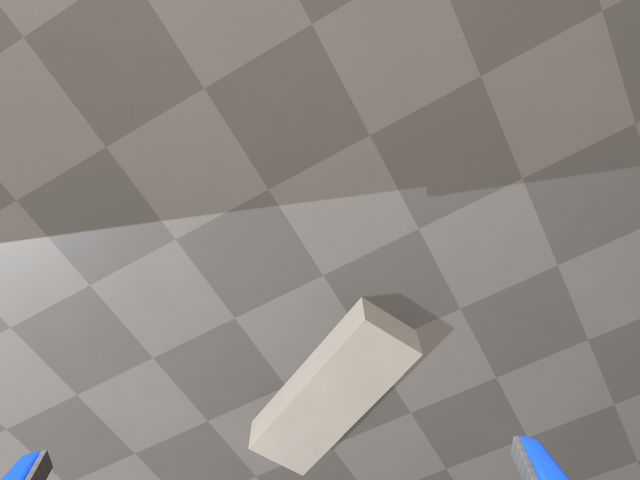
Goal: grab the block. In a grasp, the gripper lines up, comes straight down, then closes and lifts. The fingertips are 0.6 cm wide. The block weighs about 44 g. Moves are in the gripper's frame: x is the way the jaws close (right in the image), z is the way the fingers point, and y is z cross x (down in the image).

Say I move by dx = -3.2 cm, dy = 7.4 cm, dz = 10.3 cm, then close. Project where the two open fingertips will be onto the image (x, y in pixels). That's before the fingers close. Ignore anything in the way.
(118, 396) and (347, 389)

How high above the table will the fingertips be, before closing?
0.9 cm

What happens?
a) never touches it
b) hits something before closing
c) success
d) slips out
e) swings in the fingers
b
